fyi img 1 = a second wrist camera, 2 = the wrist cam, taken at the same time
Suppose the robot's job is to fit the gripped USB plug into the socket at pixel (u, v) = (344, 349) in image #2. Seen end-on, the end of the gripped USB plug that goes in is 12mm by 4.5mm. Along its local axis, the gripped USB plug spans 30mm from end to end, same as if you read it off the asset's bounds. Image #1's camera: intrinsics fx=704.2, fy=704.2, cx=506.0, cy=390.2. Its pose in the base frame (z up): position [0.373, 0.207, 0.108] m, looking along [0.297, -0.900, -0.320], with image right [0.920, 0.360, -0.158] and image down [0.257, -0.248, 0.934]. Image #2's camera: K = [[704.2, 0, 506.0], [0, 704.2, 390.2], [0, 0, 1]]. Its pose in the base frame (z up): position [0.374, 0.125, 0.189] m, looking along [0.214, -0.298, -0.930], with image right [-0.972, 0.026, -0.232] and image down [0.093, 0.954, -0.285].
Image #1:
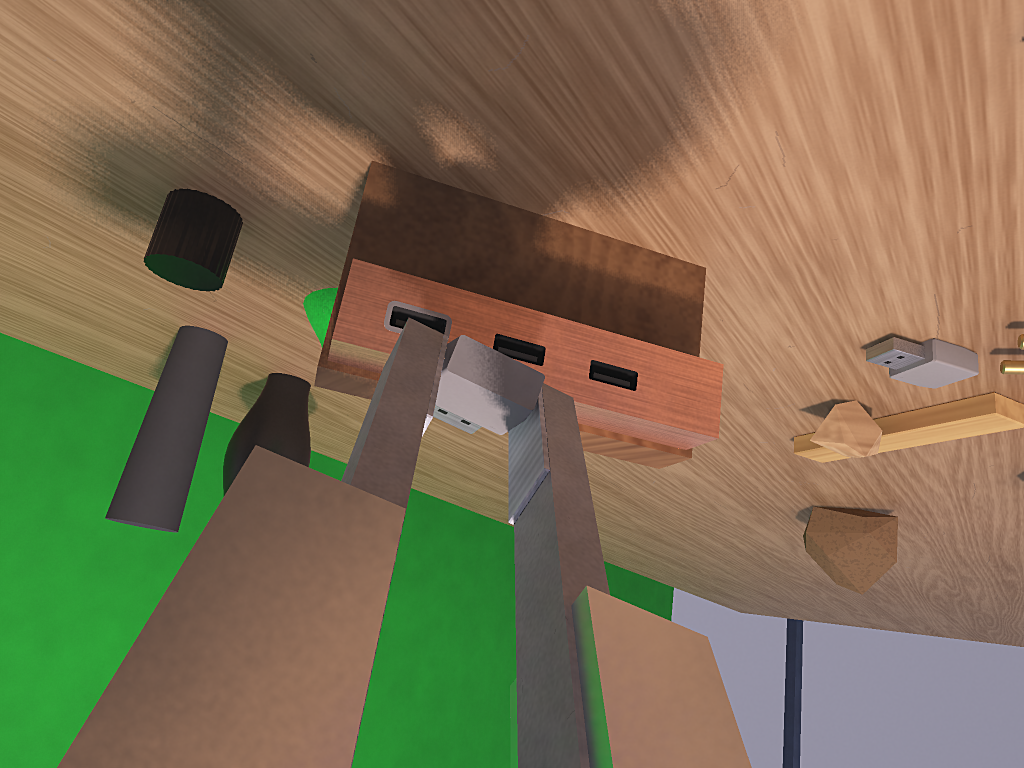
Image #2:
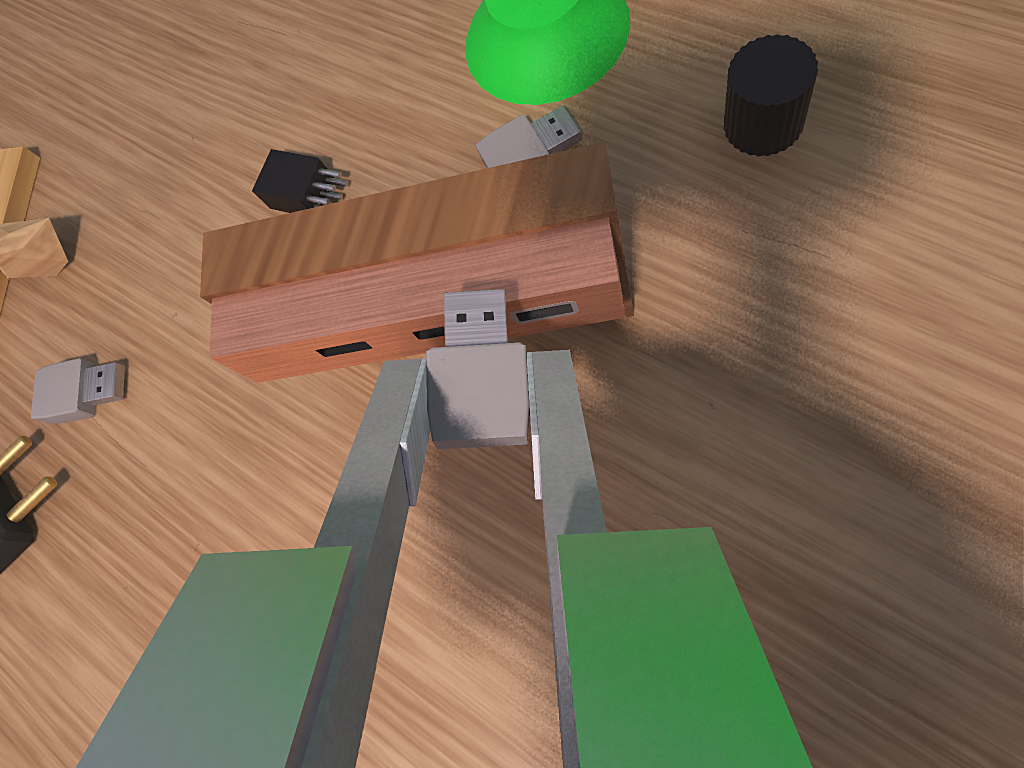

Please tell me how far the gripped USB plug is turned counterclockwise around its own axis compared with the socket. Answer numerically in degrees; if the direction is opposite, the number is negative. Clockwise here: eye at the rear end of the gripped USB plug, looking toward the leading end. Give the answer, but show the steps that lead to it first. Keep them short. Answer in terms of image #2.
Across its leading end, its midline runs from [444, 296] to [505, 292]
Matched to the socket, that would run from [446, 298] to [504, 290]
So it's rolled about 11° clockwise
Final answer: -11

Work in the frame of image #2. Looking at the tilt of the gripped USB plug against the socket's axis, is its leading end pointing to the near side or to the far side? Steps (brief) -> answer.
If it were straight, the gripped USB plug would be seen about 64° from end-on
It's seen about 66° from end-on
Its rear end leans 66 - 64 = 2° to the far side, so its leading end points to the near side
Final answer: Near side

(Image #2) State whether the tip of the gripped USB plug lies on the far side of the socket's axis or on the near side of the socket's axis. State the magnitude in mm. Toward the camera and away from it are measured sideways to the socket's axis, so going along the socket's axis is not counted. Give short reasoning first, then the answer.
Image #2: leading end at [475, 294], socket at [344, 349]
Image #1: leading end at [450, 414], socket at [613, 375]
Let g be the gap along the axis, d the offset away from image #2's camera, and s the offset to the right in image #2
s ≈ 28.4 mm
In image #2 it looks -10.6 mm out along the axis: 0.93 g + 0.38 d - 0.03 s = -10.6
In image #1 it looks -33.5 mm out along the axis: 0.52 g + 0.77 d - 0.37 s = -33.5
Solving: g = 2.4 mm, d = -31.5 mm
Final answer: Near side, 31.5 mm

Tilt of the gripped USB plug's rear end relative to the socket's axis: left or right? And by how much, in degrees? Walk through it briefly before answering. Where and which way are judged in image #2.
Leading end at [475, 294]
20 mm back along its center line: [478, 391]
If it were straight, that would be at [483, 390]
The difference has a component of 4.0 px left
At about 5.25 px/mm, that's 4.0 / 5.25 = 0.8 mm
Its rear end leans asin(0.8 / 20) = 2° that way, so its leading end points right
Final answer: Left, 2°
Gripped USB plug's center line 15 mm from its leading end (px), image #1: [471, 395]
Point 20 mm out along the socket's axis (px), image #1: [654, 348]
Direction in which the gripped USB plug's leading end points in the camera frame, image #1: [-0.35, 0.28, 0.90]
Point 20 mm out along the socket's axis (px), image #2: [345, 431]
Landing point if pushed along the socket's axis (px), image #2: [474, 284]
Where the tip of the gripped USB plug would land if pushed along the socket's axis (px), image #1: [448, 416]
